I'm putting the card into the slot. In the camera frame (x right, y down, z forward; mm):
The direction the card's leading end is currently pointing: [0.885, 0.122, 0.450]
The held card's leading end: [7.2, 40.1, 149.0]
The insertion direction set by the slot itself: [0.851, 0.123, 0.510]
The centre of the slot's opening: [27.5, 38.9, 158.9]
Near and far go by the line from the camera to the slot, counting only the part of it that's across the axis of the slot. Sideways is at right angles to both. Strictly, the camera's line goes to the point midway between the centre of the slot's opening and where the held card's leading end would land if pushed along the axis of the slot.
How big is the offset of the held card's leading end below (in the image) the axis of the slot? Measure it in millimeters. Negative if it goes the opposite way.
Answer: 3
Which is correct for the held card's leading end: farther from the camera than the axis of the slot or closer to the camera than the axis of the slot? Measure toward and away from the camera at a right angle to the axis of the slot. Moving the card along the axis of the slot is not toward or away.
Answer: Farther
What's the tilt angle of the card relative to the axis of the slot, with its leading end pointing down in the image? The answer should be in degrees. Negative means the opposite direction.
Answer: 1
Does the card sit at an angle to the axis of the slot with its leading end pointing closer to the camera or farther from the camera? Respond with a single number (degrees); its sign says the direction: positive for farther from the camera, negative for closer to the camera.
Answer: -4
